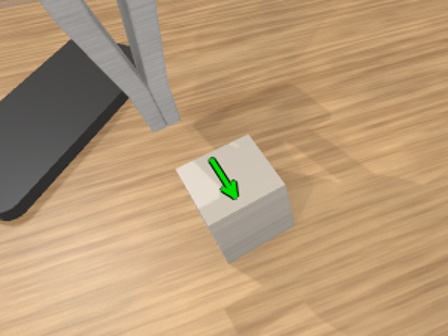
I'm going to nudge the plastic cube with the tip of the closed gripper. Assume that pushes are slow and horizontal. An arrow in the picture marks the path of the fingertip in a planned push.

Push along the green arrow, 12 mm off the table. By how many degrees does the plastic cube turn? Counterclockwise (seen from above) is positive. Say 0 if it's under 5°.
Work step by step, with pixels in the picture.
The push goes from (211, 160) to (234, 195).
In the picture, it goes mostly down.
The center of mass is at (238, 198). Projected to the push's height, it's at (241, 206).
The push's line passes through the center of mass.
Pushing down, through the center of mass, slides it with almost no turn.
Answer: 0
